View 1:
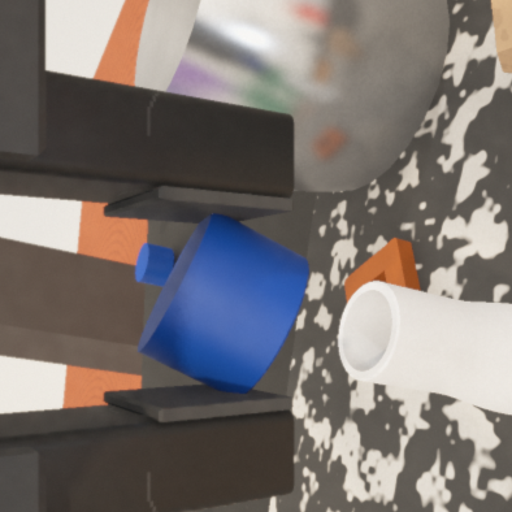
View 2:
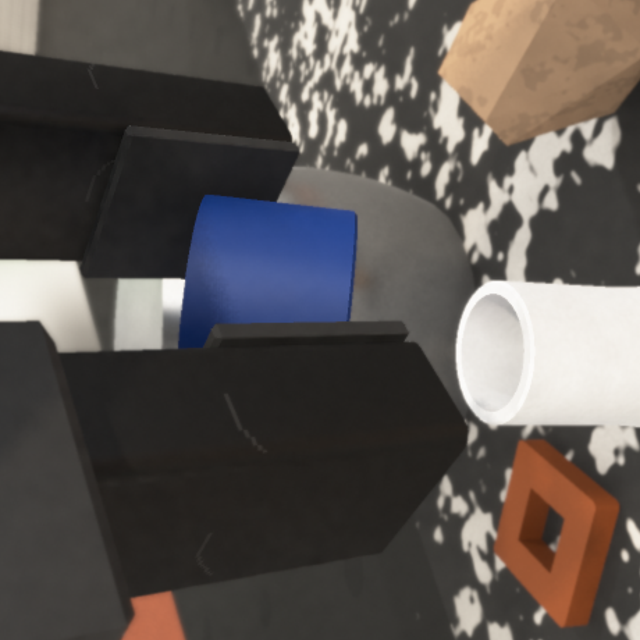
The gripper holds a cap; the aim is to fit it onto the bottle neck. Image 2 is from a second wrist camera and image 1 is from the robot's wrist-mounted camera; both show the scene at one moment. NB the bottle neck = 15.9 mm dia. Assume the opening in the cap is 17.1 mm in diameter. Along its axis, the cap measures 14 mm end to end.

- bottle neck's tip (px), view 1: (366, 330)
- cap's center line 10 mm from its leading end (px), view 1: (203, 294)
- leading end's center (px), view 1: (268, 327)
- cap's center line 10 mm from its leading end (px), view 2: (240, 309)
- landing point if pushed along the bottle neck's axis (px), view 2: (527, 328)
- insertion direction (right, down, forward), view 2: [0.94, 0.04, 0.34]
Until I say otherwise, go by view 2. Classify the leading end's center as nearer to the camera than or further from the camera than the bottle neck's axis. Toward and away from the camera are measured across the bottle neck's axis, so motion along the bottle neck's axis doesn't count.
nearer
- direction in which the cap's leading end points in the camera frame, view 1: [0.87, 0.45, 0.20]
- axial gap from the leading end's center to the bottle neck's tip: 20.5 mm
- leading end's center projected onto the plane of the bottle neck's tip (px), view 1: (390, 350)
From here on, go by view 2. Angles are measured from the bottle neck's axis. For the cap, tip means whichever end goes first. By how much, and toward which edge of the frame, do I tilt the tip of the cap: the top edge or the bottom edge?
5° toward the top edge
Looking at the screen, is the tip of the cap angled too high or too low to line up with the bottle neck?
Too low
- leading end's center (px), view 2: (344, 321)
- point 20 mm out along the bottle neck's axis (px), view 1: (253, 308)
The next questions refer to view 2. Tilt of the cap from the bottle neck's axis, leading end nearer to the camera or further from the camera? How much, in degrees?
20 degrees nearer
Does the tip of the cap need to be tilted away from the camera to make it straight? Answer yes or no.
yes
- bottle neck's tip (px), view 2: (490, 352)
